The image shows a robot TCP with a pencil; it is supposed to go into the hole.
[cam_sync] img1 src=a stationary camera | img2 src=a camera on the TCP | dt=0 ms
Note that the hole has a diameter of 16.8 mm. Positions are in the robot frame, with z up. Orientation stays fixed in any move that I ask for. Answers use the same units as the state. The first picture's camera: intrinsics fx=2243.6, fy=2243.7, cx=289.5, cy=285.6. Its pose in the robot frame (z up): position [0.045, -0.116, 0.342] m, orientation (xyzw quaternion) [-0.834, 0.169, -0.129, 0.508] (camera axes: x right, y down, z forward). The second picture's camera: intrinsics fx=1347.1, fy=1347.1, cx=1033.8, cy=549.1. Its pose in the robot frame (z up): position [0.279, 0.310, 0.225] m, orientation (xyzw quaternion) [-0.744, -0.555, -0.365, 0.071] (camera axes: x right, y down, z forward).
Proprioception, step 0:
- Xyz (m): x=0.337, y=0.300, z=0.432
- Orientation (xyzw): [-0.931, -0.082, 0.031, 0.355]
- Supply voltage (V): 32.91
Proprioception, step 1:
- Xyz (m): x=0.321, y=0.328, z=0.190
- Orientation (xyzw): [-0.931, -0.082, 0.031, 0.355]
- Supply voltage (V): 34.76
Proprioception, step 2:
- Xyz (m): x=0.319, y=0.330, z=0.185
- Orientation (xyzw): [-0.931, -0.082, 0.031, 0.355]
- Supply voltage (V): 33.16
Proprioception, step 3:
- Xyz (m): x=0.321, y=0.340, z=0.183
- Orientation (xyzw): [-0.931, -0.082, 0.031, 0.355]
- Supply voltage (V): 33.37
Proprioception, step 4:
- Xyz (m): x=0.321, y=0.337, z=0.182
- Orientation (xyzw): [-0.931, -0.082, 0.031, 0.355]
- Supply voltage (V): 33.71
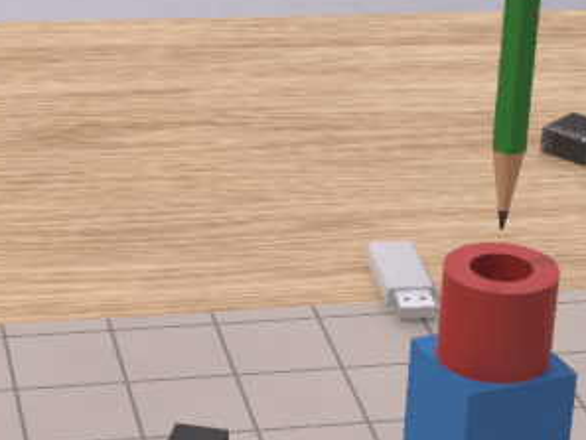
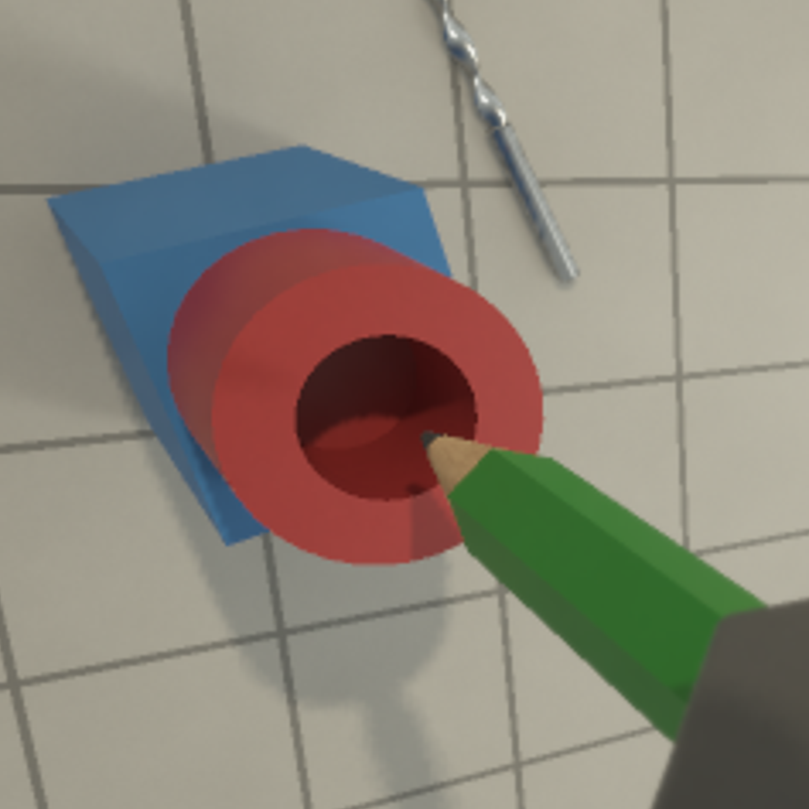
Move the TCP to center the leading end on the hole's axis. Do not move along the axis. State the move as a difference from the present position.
x=0.001, y=-0.001, z=0.000

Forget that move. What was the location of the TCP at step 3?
x=0.321, y=0.340, z=0.183
